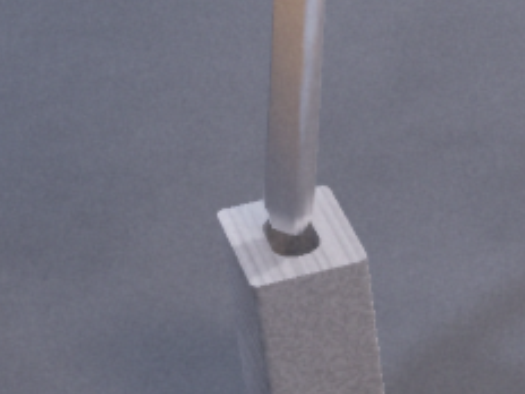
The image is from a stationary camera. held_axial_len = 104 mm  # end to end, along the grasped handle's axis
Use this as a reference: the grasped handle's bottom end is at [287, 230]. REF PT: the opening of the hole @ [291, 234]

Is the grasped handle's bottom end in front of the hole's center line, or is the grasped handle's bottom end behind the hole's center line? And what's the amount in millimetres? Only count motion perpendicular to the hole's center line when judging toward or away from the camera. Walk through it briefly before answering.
Leading end at [287, 230], hole at [291, 234]
Gap along the axis ≈ 1.7 mm
Pushed straight in, it lands at [288, 238]
Its miss has a component of 3.8 px toward the viewer
Scale that way ≈ 3.27 px/mm
Offset = 3.8 / 3.27 = 1.2 mm
=> 1.2 mm in front

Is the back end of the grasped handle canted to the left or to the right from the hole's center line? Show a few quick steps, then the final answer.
Leading end at [287, 230]
30 mm back along its center line: [296, 49]
If it were straight, that would be at [264, 68]
The difference has a component of 34.9 px to the right
At about 6.4 px/mm, that's 34.9 / 6.4 = 5.5 mm
Its back end leans asin(5.5 / 30) = 11° that way, so its leading end points to the left
=> Right

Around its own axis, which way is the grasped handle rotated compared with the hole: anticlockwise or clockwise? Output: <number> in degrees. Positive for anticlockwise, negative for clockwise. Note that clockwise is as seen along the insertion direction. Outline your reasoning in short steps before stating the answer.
Across its leading end, its midline runs from [274, 225] to [300, 234]
Matched to the hole, that would run from [283, 224] to [291, 235]
So it's rolled about 31° anticlockwise
=> 31

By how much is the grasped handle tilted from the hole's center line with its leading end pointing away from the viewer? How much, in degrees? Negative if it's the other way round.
-14

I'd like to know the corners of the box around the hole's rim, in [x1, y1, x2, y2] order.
[262, 212, 320, 257]

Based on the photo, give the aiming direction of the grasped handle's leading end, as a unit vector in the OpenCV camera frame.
[-0.08, 0.96, 0.27]
